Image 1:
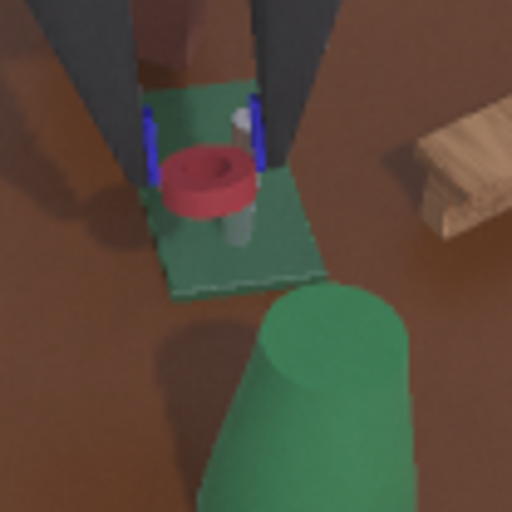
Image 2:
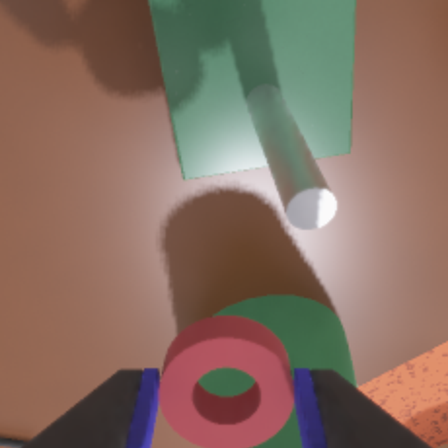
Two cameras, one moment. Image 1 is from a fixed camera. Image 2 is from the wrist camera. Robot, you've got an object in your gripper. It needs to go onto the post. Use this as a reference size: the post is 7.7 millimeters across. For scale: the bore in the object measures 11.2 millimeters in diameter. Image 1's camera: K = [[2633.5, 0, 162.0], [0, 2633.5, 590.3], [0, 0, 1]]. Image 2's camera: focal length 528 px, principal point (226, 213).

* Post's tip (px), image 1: (249, 118)
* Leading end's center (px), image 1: (209, 195)
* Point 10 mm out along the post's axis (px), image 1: (252, 87)
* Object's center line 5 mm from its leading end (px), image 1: (207, 175)
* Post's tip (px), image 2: (311, 209)
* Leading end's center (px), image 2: (226, 369)
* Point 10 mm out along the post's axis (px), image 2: (330, 252)
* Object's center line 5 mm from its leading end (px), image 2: (226, 388)
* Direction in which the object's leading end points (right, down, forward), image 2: [0.00, -0.33, 0.94]
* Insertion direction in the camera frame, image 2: [-0.12, -0.58, 0.80]
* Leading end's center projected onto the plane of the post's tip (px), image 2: (223, 347)
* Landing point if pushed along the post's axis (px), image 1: (208, 210)
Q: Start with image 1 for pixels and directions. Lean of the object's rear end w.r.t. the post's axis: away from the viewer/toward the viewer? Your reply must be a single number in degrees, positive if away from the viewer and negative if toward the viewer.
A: 15
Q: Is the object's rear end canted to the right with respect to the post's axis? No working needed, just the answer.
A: No
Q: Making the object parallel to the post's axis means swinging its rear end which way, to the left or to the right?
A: Right
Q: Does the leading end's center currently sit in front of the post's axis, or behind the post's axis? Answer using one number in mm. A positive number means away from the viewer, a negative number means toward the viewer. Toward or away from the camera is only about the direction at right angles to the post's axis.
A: -31.6
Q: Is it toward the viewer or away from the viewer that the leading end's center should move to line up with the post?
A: Away
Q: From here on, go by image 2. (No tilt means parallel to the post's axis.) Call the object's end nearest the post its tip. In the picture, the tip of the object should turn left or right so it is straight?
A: left
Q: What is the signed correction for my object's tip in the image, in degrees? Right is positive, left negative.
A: -3°
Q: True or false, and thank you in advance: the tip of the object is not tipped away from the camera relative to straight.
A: False
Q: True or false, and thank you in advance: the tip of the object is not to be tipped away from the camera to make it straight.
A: True
